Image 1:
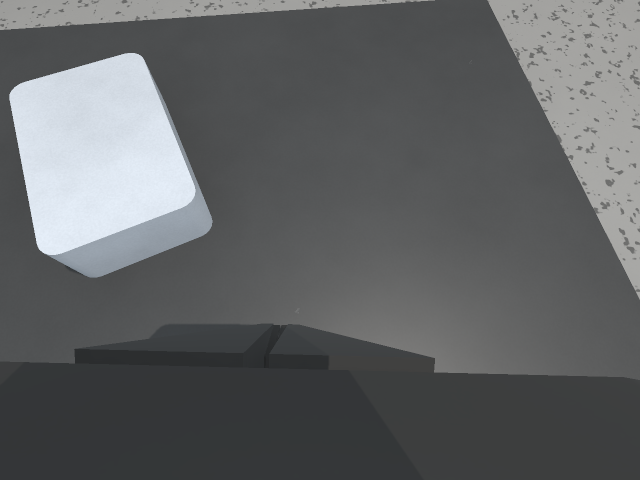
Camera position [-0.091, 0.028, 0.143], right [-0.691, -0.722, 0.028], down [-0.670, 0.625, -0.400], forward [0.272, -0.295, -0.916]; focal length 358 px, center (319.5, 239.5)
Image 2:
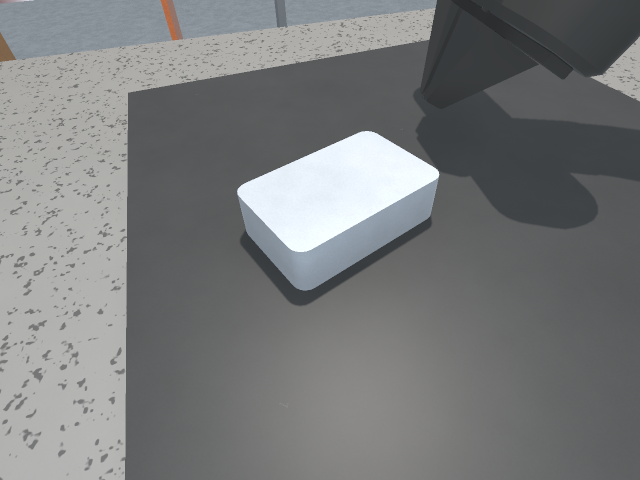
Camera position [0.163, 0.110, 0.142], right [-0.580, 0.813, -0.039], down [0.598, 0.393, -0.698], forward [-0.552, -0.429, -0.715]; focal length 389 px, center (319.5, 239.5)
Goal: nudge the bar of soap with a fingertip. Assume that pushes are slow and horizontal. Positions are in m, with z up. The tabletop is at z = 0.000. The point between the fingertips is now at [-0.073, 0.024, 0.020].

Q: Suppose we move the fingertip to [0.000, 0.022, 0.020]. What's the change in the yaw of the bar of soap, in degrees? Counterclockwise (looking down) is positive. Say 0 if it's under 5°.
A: 0
